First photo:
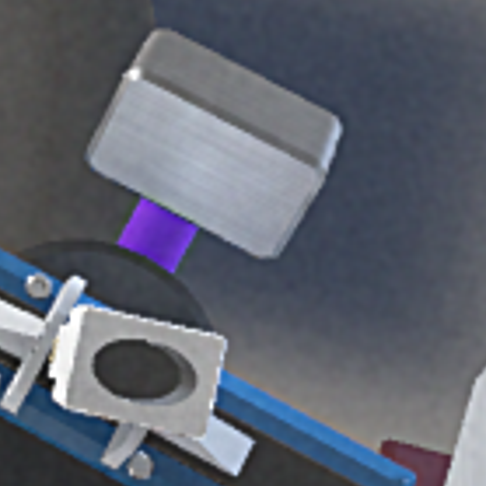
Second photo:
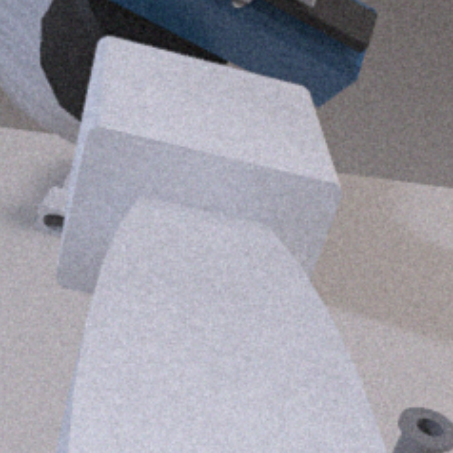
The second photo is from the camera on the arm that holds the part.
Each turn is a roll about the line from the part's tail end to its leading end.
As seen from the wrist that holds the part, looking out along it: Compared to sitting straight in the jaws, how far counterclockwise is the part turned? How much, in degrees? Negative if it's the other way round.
-16
